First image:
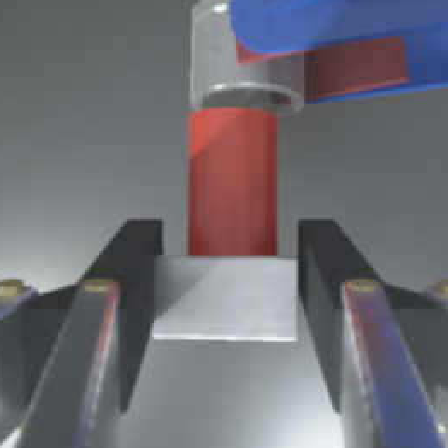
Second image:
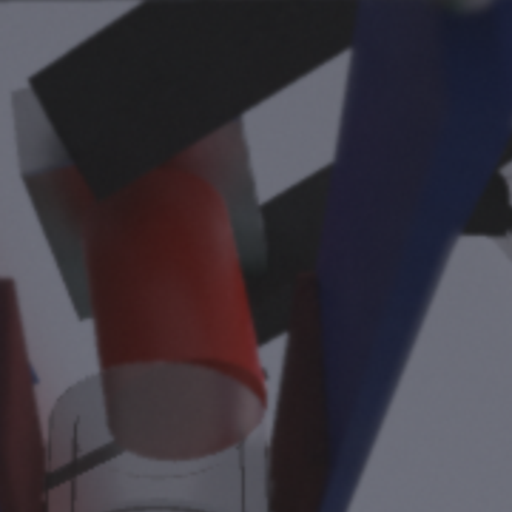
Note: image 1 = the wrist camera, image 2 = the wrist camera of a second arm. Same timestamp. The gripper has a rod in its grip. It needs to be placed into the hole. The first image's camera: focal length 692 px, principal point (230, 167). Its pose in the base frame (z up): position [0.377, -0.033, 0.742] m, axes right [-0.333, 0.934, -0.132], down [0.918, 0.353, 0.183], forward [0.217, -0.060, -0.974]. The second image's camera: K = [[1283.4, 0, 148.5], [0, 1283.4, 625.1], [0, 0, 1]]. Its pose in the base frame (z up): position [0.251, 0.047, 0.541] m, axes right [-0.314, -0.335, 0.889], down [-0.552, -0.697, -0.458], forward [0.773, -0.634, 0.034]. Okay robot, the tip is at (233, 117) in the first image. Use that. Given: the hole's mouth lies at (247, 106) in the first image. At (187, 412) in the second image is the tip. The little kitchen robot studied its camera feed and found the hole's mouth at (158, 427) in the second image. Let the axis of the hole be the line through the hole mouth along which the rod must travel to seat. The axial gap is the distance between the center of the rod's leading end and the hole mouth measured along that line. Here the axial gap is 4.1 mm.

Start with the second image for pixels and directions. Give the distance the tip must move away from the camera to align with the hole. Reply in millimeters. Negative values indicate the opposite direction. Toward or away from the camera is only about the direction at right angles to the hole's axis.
-2

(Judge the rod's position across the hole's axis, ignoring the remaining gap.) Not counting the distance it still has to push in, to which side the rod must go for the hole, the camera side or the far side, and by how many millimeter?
To the camera side, 2 mm.
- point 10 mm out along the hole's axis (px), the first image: (247, 142)
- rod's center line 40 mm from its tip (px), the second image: (150, 207)
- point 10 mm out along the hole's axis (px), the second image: (158, 367)
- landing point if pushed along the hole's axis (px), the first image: (233, 101)
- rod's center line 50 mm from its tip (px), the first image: (232, 315)

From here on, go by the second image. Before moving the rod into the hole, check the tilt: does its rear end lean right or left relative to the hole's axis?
left

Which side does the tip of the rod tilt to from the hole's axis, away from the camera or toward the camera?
toward

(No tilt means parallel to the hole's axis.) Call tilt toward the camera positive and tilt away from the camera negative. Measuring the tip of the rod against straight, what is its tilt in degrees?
+3°
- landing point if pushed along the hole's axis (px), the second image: (187, 437)

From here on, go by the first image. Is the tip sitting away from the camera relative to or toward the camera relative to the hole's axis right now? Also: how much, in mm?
toward, 3 mm

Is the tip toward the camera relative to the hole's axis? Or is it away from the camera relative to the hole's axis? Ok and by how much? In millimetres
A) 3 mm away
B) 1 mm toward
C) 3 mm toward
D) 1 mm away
C
